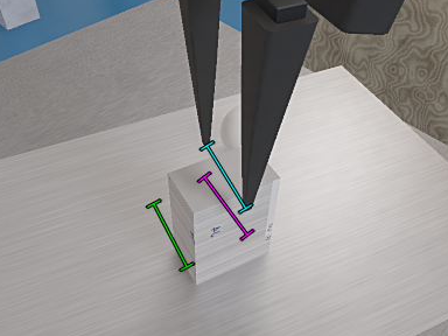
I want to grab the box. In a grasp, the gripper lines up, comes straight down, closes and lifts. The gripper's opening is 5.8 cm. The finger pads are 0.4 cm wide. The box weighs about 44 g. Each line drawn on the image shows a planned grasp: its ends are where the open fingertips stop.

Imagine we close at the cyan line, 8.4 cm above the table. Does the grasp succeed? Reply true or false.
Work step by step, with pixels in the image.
Open fingertips: (207, 145) and (245, 208)
Way in: clear.
Between the pads: nothing. They close 0.4 cm short of it.
Answer: false
